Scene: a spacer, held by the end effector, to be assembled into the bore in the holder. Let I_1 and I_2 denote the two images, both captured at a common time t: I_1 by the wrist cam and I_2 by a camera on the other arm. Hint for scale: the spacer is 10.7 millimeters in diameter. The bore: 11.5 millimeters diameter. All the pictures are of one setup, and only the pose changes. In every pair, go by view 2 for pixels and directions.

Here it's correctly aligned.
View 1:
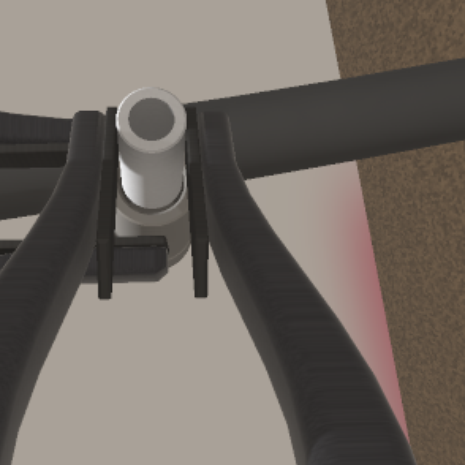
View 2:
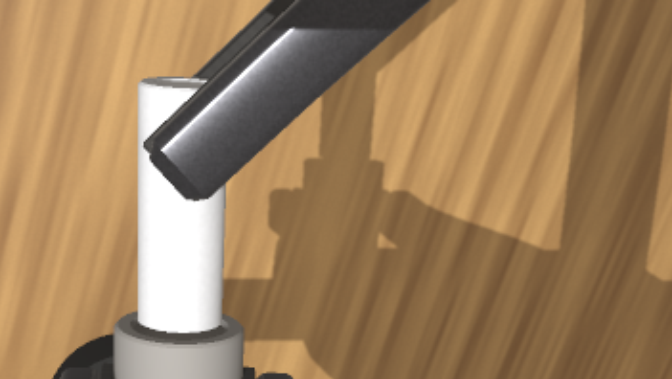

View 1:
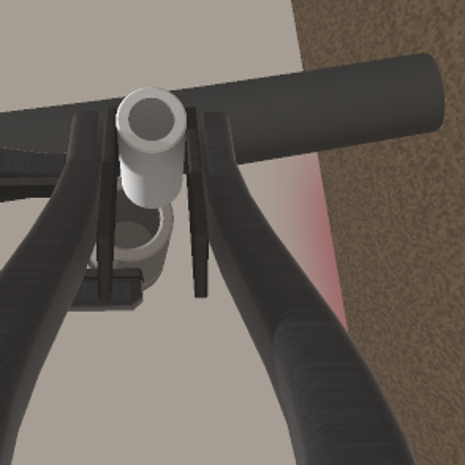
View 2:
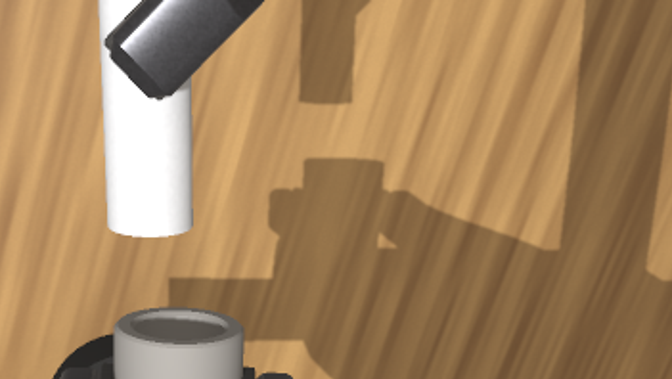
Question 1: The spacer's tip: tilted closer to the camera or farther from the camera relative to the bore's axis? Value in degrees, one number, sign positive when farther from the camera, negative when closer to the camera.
2
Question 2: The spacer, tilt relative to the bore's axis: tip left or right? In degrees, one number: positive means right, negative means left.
2
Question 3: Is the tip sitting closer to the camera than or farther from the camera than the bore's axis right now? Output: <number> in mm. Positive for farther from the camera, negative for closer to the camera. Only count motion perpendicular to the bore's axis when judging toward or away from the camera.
3.8
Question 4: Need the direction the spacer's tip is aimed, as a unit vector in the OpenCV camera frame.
[-0.02, 0.88, 0.47]

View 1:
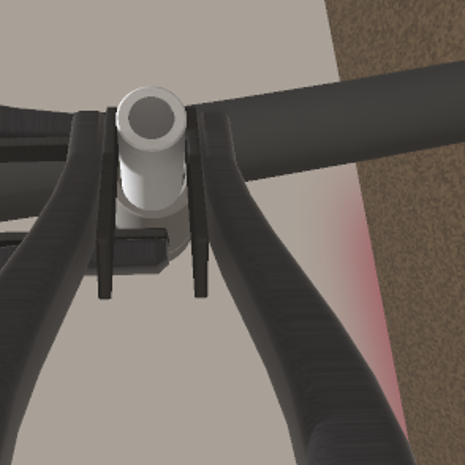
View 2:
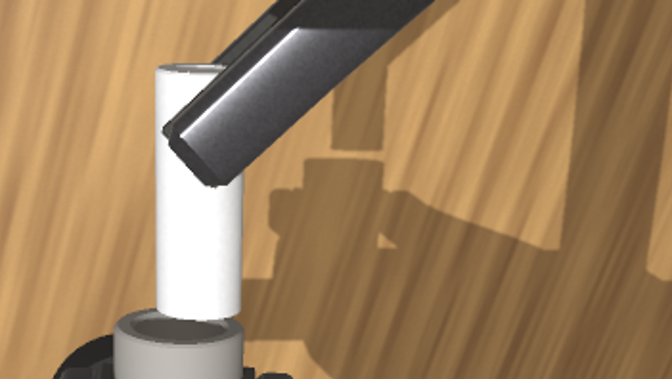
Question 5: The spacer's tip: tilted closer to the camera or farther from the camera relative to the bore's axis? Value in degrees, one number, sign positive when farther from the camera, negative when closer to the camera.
0
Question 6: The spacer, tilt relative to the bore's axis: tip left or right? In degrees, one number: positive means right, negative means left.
1
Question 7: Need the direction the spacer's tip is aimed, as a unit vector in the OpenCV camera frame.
[-0.04, 0.90, 0.43]

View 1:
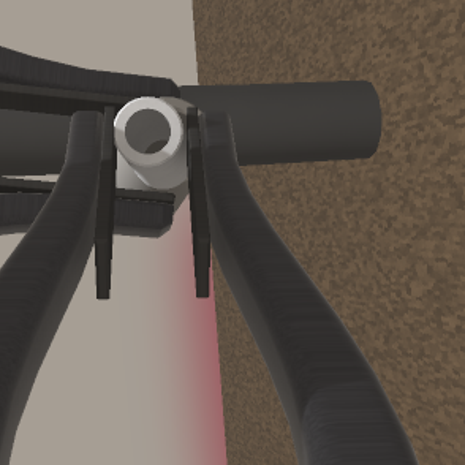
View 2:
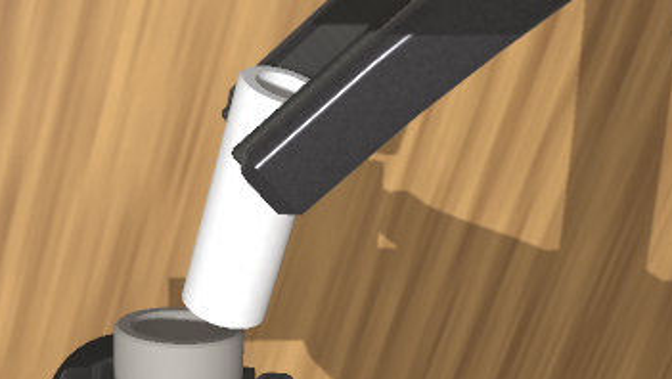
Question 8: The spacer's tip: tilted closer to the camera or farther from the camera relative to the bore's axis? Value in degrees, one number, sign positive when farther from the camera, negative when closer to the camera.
14
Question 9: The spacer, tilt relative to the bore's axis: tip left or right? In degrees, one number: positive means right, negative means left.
-12
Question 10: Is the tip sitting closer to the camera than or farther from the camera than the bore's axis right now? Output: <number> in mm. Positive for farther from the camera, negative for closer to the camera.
-1.8
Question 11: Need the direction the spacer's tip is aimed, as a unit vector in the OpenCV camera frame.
[-0.27, 0.74, 0.61]
